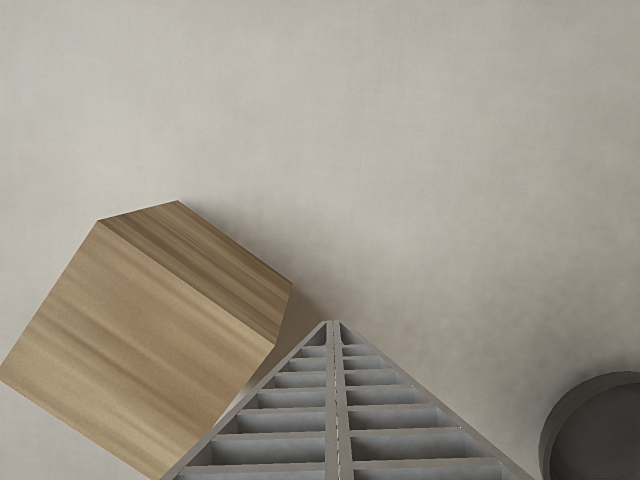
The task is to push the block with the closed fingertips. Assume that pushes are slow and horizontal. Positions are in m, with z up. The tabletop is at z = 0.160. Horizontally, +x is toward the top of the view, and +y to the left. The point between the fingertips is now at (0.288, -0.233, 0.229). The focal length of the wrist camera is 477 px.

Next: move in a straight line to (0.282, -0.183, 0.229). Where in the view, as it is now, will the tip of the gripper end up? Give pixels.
(187, 342)

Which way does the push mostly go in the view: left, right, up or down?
left

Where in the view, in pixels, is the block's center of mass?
(172, 320)

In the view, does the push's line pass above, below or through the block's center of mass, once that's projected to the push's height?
Through it

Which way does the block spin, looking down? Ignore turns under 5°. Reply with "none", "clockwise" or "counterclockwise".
none

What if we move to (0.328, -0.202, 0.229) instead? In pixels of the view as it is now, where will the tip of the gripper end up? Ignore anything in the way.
(238, 209)

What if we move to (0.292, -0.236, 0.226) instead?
(341, 313)

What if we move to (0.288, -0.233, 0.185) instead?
(331, 293)

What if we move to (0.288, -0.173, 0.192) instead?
(187, 297)

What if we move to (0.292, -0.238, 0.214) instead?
(344, 304)
